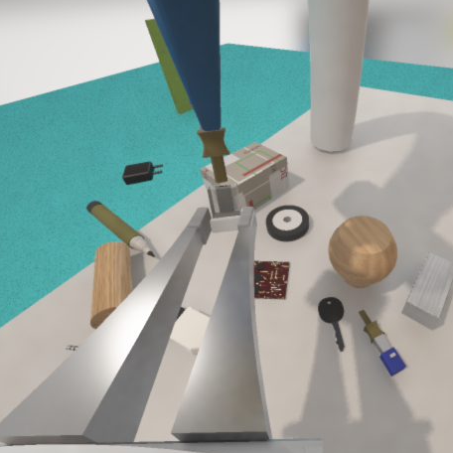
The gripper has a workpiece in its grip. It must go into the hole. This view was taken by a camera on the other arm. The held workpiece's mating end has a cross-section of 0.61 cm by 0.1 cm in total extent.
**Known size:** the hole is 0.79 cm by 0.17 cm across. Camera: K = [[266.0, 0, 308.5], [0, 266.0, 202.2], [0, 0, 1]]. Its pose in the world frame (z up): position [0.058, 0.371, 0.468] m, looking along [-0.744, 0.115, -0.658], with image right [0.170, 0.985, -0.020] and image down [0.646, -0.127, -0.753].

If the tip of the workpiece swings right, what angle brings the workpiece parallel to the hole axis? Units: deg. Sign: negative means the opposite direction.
-1
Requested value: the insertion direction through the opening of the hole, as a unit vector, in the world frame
[0.34, -0.02, -0.94]
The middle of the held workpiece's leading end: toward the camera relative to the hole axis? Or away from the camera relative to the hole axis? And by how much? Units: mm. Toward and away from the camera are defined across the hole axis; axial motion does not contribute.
0.2 mm toward
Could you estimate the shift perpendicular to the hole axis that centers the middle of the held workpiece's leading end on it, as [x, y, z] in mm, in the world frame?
[-0.1, -0.1, -0.1]
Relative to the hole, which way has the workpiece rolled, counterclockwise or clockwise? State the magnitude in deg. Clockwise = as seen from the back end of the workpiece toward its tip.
Unclear from this view: somewhere between 9° clockwise and 29° counterclockwise. A closer look or another angle would help.
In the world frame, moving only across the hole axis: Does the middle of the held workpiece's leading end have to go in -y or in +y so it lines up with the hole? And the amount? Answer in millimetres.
0.1 mm -y
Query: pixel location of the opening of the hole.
(222, 186)
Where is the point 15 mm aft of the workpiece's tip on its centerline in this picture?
(216, 153)
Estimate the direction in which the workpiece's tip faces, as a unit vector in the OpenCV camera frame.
[0.05, 0.91, 0.42]
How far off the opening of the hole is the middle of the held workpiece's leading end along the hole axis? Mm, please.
2.1 mm
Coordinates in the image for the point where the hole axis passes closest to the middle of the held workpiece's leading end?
(221, 182)
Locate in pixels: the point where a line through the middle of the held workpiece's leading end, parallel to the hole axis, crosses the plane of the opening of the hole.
(222, 186)
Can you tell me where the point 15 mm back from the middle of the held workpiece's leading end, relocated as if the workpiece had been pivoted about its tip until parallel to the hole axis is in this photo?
(216, 153)
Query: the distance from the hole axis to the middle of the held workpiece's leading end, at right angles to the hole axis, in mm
0.2
